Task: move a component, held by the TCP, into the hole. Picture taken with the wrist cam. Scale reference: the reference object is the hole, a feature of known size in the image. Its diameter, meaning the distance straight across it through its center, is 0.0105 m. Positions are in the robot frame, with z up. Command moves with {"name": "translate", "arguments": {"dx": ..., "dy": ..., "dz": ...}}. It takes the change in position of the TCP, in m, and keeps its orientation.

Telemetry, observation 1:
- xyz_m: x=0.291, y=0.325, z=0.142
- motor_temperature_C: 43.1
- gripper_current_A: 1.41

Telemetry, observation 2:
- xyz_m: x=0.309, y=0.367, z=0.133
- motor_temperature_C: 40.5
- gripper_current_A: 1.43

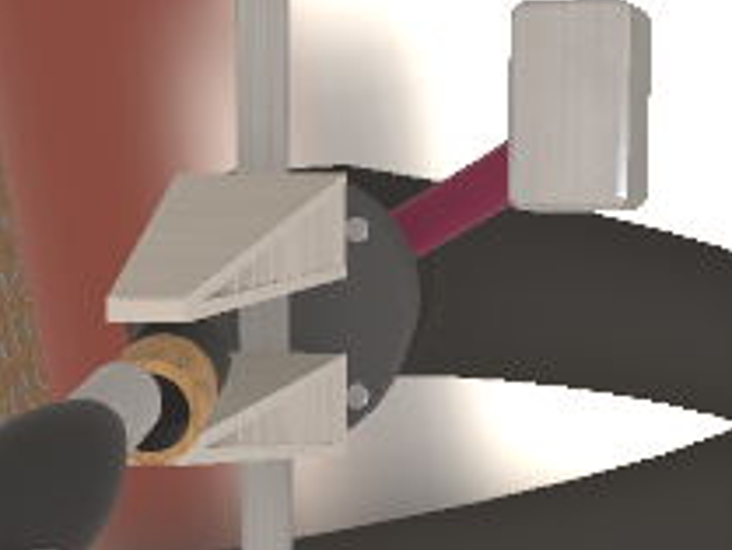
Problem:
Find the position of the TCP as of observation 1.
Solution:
x=0.291, y=0.325, z=0.142
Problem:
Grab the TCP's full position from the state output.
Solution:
x=0.309, y=0.367, z=0.133
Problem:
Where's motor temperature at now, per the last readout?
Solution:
40.5 C
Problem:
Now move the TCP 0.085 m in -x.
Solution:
{"name": "translate", "arguments": {"dx": -0.085, "dy": 0.000, "dz": 0.000}}
